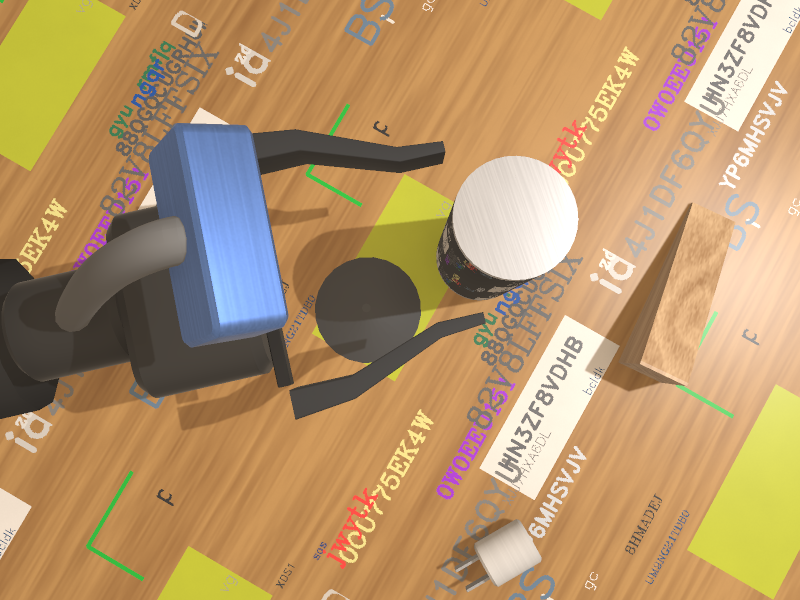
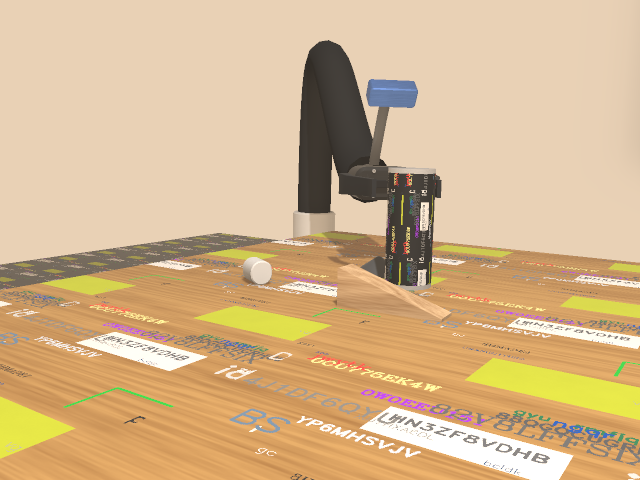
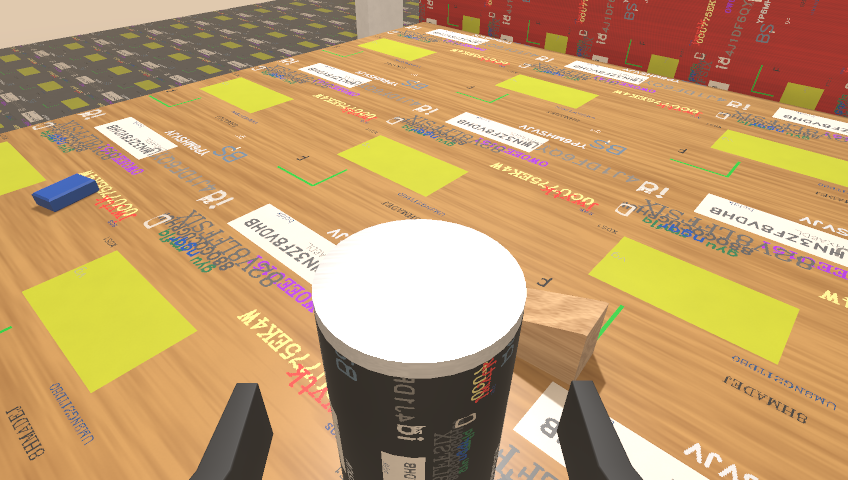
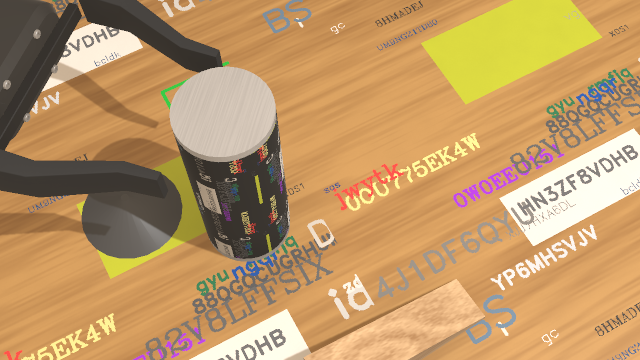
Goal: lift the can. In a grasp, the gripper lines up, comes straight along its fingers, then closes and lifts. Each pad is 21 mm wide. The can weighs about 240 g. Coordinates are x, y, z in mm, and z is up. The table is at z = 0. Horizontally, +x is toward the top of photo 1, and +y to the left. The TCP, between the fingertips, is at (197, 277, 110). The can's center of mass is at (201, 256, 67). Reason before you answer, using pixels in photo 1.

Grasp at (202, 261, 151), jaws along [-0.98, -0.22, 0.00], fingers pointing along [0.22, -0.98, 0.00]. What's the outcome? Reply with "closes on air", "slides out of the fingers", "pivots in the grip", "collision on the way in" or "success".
Open fingertips: (489, 120) and (531, 297)
Their height above the table: 151 mm
Way in: clear.
Between the pads: nothing. They close 6 mm to the side of it.
Answer: closes on air
